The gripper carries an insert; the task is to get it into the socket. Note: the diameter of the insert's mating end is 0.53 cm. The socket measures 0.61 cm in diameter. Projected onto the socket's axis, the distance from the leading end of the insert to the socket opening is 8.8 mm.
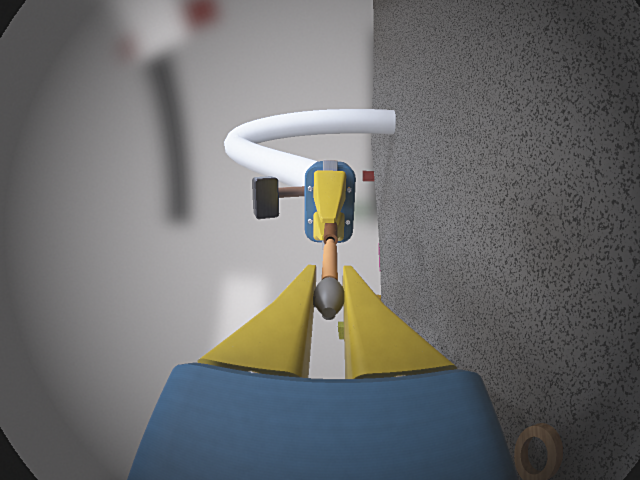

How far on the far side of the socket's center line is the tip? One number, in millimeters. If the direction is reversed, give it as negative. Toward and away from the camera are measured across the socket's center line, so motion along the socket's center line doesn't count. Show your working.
Tip at (330, 242), socket at (330, 240)
Gap along the axis ≈ 8.8 mm
Pushed straight in, it lands at (330, 236)
Its miss has a component of 4.2 px towards the camera
Scale that way ≈ 1.34 px/mm
Offset = 4.2 / 1.34 = 3.1 mm
Answer: -3.1
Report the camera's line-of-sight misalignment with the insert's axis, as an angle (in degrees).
28 degrees
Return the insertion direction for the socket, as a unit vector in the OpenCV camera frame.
[0.01, -0.43, 0.90]
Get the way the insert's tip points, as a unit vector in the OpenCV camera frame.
[0.01, -0.43, 0.90]
